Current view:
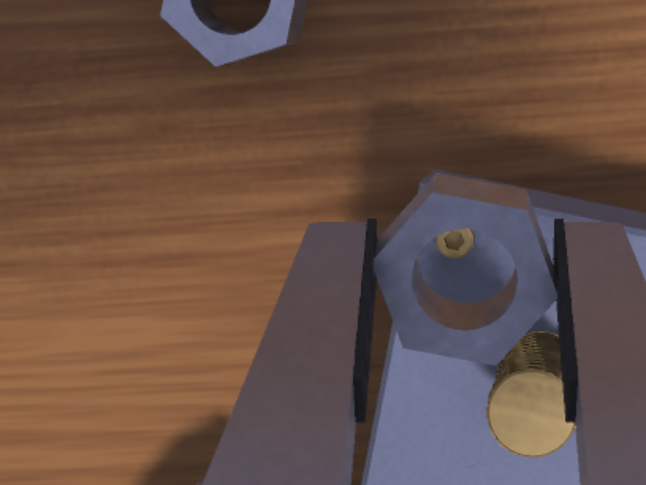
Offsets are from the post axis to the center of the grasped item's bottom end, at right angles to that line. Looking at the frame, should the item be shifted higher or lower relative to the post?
Lower

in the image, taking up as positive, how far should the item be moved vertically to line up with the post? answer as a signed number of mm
-18 mm

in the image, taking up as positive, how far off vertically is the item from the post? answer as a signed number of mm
+18 mm

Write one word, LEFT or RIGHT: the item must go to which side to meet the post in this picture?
RIGHT

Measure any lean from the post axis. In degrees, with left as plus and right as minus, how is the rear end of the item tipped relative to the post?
-4.3°

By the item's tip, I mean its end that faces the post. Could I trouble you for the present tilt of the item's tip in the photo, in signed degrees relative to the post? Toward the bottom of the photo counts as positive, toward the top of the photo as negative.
-6.4°
